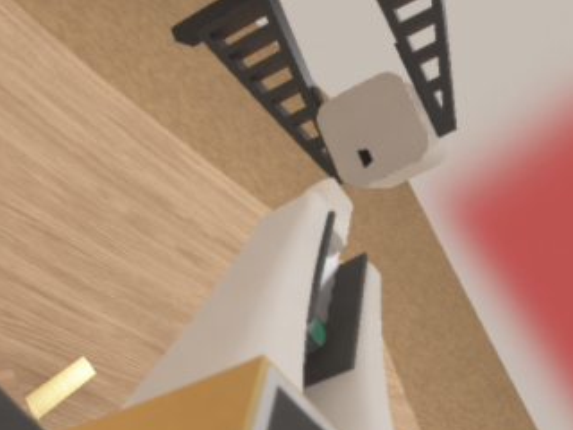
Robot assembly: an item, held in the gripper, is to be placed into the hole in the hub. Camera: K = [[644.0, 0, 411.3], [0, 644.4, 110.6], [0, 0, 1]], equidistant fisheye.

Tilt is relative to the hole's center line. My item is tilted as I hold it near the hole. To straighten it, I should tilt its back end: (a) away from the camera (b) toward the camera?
a

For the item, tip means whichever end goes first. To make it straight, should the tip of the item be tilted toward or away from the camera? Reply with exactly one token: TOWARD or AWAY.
TOWARD

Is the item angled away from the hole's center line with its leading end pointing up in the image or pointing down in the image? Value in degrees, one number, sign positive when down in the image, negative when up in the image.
-27

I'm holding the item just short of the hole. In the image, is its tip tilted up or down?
Up
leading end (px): (332, 182)
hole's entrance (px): (365, 157)
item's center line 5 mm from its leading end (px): (330, 192)
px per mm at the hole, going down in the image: 3.6
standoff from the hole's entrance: 25.3 mm
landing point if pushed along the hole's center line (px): (362, 183)
